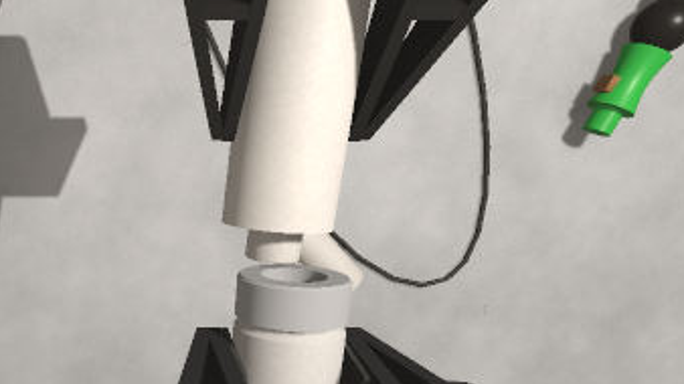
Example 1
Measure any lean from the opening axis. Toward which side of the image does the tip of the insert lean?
Left
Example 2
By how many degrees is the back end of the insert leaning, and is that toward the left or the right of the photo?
2°, toward the right.
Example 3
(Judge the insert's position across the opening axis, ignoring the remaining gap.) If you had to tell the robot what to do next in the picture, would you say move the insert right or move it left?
I'd say move it right.
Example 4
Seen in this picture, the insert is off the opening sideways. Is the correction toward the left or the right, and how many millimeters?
Toward the right, 3.6 mm
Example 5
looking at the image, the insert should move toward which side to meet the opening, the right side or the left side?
the right side
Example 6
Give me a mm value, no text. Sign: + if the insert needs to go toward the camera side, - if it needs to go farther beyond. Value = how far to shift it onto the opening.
8.6
